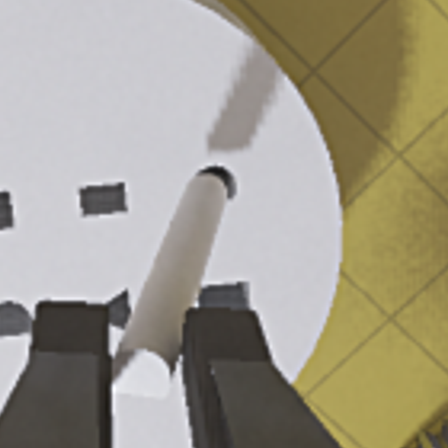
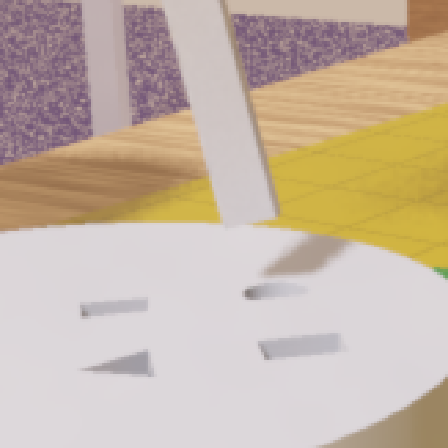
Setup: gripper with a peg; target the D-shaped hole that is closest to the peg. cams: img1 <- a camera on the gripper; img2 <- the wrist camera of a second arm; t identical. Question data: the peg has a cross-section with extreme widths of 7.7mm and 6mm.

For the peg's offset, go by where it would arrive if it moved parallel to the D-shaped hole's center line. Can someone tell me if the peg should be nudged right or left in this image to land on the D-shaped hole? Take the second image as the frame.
It should be nudged right.

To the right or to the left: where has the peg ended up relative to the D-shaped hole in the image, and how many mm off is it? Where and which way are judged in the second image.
To the left, 2.4 mm

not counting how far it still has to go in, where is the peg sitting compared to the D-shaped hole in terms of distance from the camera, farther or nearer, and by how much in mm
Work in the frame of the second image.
farther, 1.5 mm

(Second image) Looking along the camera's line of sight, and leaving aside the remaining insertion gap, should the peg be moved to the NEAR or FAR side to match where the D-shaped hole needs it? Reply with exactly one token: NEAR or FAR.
NEAR

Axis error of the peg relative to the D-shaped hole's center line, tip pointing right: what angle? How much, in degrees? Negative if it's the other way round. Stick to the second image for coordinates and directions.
10.8

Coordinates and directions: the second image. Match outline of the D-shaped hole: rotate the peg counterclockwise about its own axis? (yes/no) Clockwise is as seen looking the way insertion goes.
Yes
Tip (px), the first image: (205, 194)
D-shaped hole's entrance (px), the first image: (214, 187)
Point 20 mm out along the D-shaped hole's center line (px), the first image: (224, 221)
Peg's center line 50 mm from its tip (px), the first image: (164, 308)
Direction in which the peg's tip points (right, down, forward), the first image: [0.19, -0.34, 0.92]
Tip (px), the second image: (252, 218)
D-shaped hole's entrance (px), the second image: (275, 291)
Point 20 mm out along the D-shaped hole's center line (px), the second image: (266, 141)
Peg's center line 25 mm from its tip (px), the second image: (202, 32)
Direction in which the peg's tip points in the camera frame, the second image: [0.20, 0.92, 0.33]
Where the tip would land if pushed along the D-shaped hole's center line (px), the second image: (256, 288)
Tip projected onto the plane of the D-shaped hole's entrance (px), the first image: (201, 180)
